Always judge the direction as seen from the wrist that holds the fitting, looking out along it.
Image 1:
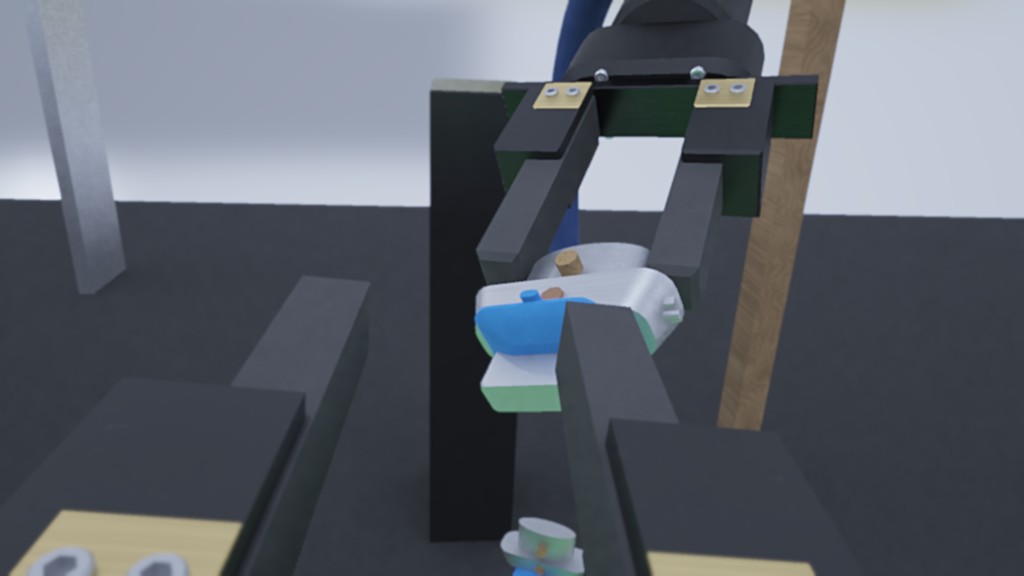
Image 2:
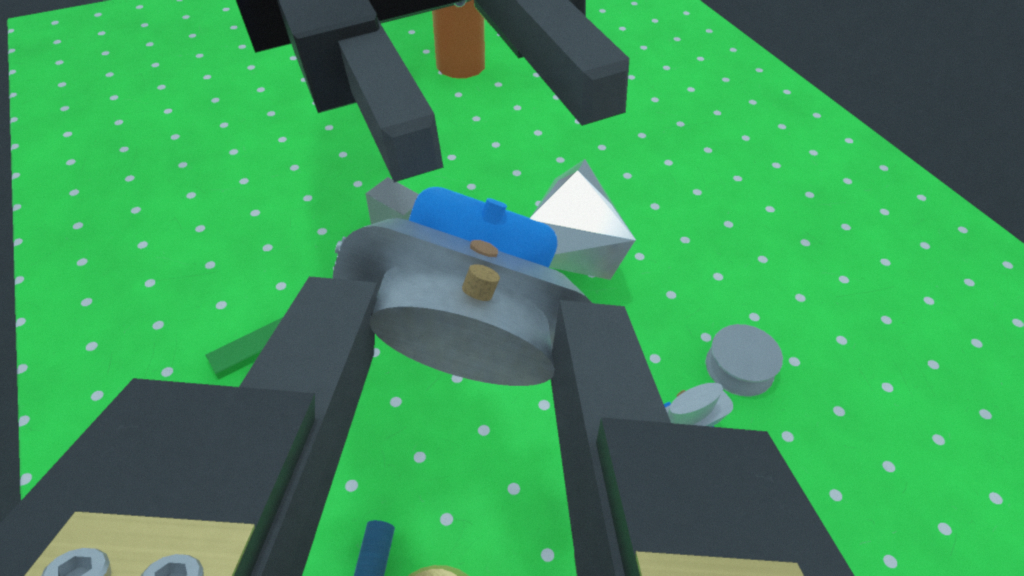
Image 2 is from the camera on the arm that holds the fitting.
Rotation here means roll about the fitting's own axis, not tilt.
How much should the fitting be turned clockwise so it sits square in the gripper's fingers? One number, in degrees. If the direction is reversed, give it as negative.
-14.2
